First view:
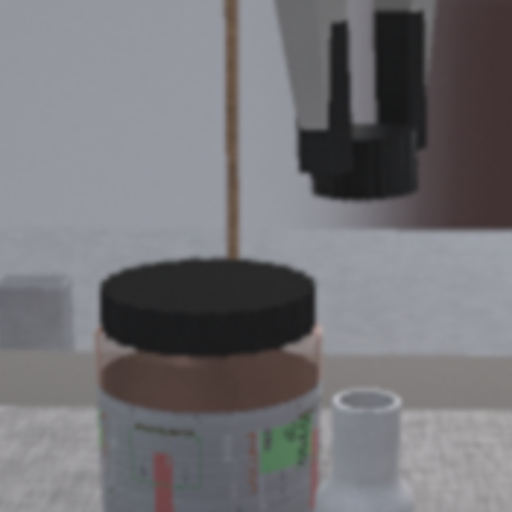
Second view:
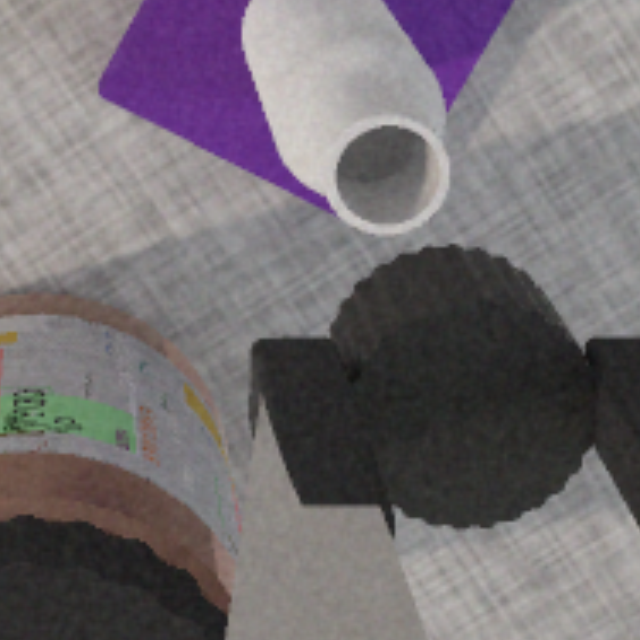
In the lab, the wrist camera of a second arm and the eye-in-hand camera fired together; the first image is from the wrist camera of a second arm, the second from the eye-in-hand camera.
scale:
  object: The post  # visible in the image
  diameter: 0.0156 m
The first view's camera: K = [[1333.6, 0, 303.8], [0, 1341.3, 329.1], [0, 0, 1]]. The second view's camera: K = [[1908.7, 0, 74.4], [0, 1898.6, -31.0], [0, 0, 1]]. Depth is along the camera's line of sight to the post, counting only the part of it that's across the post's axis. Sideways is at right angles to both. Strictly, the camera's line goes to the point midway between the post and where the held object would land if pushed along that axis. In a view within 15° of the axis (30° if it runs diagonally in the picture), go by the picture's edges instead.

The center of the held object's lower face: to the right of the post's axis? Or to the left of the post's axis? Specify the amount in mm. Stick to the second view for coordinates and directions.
Left, 3.2 mm
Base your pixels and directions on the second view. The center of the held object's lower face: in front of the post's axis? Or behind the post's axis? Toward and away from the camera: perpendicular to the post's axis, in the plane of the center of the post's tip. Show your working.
The second view: leading end at (442, 354), post at (387, 175)
The first view: leading end at (364, 190), post at (366, 400)
Let g be the gap along the axis, d the offset away from the second view's camera, and s the offset to the right in the second view
s ≈ -3.2 mm
In the second view it looks 18.0 mm out along the axis: 0.35 g + 0.94 d + 0.02 s = 18.0
In the first view it looks 45.5 mm out along the axis: 0.94 g + 0.03 d - 0.34 s = 45.5
Solving: g = 47.2 mm, d = 1.6 mm
Final answer: Behind
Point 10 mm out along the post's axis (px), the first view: (367, 357)
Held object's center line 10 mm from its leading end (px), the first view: (363, 144)
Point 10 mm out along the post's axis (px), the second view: (401, 202)
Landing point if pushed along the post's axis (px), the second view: (370, 198)
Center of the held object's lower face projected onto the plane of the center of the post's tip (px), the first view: (360, 395)
